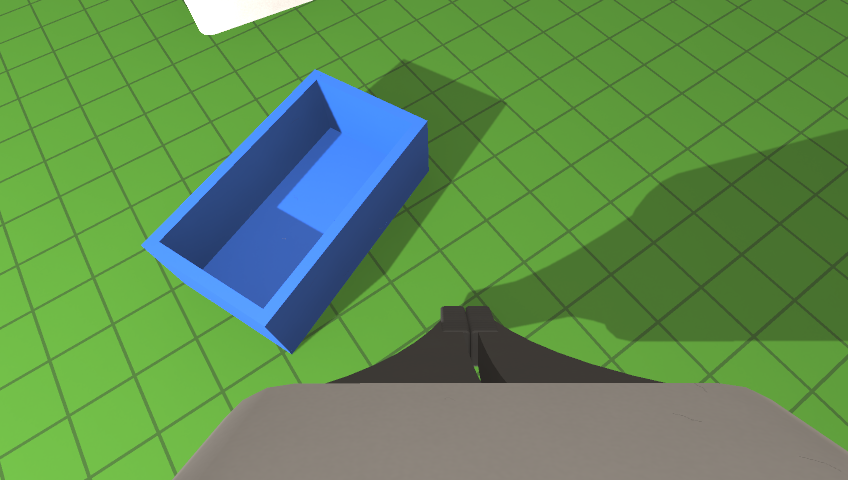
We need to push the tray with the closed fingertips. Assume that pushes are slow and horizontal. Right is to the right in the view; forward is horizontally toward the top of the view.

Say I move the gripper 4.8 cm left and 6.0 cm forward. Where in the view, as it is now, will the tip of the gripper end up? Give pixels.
(339, 179)

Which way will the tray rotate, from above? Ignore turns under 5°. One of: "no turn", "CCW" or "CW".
CCW

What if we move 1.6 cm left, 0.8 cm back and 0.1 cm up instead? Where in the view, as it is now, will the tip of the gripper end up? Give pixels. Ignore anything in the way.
(418, 343)
